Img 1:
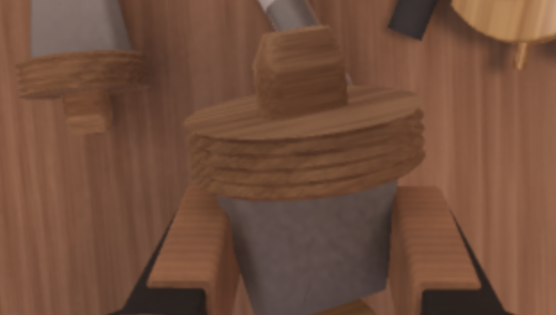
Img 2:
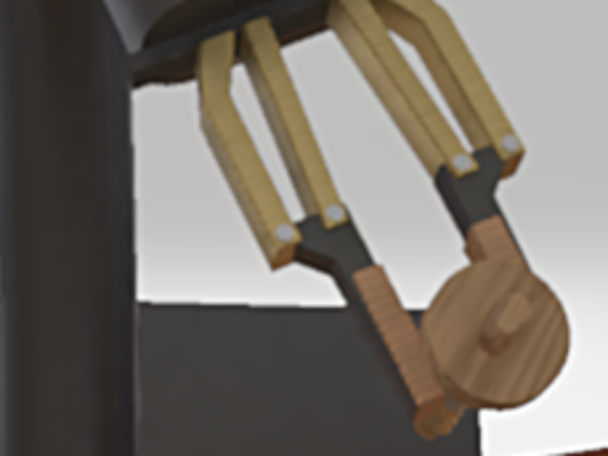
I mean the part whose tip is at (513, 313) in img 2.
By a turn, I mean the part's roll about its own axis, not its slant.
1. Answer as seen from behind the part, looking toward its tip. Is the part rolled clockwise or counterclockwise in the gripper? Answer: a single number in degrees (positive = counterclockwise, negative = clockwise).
-31.0
